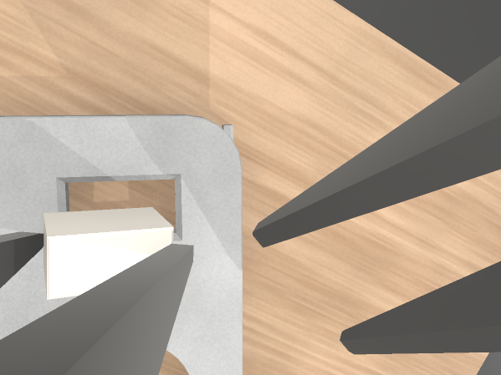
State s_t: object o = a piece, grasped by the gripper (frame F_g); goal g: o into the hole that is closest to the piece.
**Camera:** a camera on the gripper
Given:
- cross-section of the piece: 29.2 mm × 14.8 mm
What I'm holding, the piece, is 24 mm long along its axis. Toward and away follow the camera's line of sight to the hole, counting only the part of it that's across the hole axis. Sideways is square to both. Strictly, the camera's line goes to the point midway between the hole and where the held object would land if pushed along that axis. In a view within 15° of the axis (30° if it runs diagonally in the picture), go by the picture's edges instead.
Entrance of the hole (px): (121, 210)
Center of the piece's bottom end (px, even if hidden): (100, 234)
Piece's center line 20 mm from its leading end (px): (111, 257)
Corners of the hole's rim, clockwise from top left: (63, 183), (174, 180), (175, 234), (66, 240)
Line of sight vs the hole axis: 15°
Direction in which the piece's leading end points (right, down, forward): [-0.45, -0.13, 0.89]
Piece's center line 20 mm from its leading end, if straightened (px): (87, 259)
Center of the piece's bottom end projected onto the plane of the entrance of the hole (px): (102, 230)
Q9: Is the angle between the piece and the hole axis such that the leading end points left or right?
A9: Left
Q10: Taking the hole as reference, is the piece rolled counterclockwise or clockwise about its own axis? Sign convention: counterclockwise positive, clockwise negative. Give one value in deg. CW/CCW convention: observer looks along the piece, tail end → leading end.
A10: -3
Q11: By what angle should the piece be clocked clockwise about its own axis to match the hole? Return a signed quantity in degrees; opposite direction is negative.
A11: -3
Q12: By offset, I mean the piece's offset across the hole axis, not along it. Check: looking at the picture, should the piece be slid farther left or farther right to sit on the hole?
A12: Farther right
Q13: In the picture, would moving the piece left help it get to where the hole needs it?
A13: No
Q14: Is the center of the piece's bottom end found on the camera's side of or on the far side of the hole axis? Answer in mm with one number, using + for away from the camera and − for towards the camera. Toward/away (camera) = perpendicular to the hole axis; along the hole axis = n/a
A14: 7.8
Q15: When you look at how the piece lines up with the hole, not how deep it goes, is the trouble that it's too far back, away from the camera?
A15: Yes
